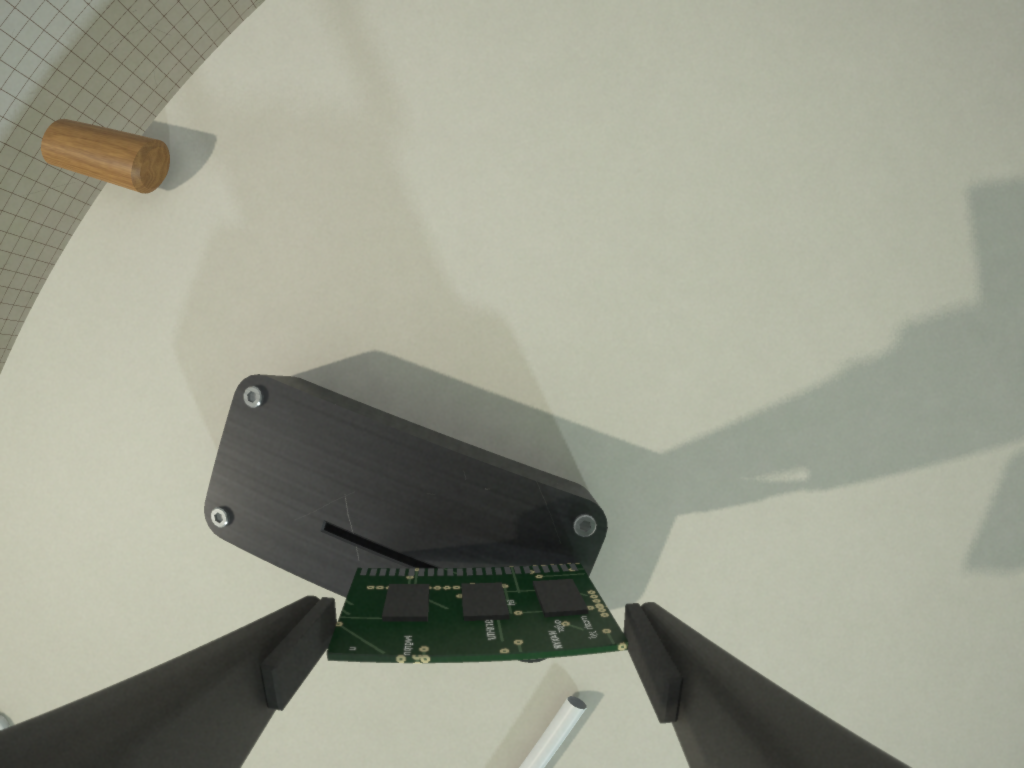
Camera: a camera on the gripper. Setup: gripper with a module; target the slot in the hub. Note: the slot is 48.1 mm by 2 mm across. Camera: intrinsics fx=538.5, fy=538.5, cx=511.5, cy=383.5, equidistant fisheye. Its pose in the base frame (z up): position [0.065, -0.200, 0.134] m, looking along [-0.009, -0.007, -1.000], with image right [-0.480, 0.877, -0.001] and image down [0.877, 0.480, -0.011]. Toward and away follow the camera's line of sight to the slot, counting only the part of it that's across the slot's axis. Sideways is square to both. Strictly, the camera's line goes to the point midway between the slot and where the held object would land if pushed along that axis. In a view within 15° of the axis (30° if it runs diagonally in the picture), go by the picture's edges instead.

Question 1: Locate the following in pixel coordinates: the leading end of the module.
(469, 570)
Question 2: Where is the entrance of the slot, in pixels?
(422, 567)
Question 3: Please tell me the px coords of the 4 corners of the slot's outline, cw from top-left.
(325, 522), (525, 599), (522, 606), (323, 530)
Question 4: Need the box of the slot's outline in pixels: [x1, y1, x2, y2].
[323, 522, 525, 606]
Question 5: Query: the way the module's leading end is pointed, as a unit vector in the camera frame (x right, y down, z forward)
[-0.12, -0.08, 0.99]
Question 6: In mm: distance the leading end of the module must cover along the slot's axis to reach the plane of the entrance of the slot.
4 mm
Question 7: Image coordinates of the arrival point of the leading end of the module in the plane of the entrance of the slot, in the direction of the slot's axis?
(471, 564)
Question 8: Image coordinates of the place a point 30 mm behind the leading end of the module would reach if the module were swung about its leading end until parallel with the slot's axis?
(455, 630)
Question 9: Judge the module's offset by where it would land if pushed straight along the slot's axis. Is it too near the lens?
Yes
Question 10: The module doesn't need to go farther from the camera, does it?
Yes, it does.
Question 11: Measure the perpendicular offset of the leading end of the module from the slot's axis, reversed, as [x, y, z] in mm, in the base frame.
[5.9, -9.1, 0.0]
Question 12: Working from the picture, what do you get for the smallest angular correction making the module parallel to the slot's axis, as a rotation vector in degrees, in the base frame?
[8, -1, 0]
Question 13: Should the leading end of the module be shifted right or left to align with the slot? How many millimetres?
left, 10 mm
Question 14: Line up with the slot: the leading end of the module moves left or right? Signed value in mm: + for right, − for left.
-10
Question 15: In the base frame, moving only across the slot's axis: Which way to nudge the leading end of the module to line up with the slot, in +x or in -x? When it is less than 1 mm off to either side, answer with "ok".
+x
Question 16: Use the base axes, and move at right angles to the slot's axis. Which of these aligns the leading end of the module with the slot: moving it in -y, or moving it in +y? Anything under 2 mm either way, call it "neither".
-y
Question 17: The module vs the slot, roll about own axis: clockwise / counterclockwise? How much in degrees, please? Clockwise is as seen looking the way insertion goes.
counterclockwise, 20 degrees
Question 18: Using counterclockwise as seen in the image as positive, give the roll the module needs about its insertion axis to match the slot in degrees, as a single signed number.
-20
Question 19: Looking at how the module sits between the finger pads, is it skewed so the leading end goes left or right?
left
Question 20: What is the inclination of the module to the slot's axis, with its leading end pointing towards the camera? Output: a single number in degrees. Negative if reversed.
3
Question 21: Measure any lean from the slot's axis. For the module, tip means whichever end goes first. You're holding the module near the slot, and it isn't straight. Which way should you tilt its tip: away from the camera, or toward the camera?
away
